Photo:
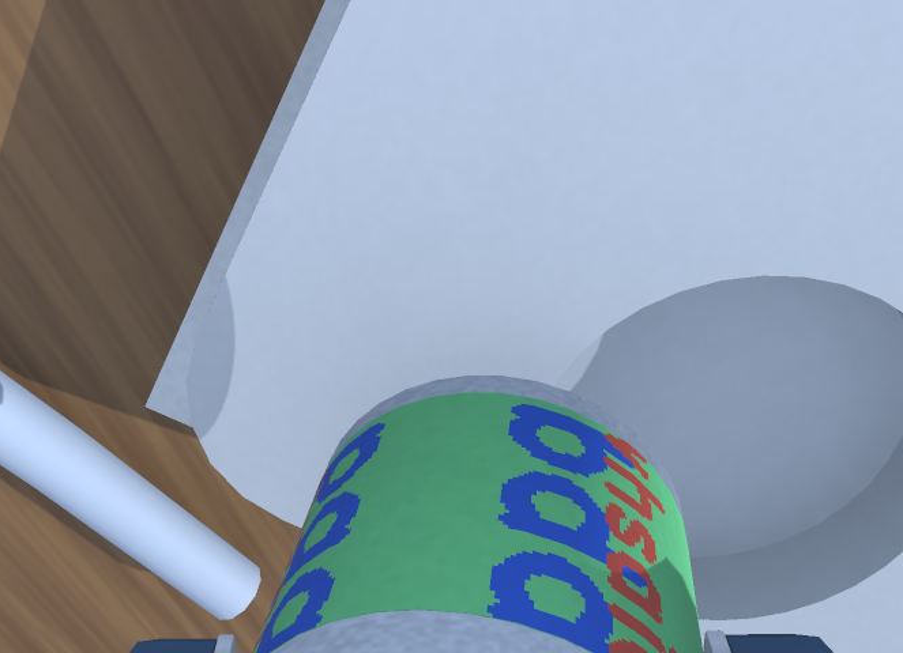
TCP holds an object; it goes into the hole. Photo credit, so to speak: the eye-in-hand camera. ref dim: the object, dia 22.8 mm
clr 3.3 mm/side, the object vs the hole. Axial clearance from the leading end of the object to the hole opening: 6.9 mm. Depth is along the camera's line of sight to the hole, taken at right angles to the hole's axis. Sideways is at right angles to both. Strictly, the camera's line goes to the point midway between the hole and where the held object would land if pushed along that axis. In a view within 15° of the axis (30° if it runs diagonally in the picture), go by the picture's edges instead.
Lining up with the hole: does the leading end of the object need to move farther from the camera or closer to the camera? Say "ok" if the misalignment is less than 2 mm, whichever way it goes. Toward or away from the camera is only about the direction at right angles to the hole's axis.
farther
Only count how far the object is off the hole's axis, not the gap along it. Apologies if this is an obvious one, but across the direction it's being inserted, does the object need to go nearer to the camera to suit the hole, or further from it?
further
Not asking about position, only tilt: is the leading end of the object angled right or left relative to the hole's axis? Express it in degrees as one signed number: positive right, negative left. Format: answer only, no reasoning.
8.0
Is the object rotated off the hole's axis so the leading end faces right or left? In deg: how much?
right, 8.0°
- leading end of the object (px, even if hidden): [496, 509]
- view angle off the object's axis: 38.5°
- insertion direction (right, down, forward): [0.09, -0.46, 0.88]
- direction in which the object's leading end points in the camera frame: [0.23, -0.46, 0.86]
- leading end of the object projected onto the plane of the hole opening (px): [490, 449]
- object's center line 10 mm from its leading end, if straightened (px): [509, 620]
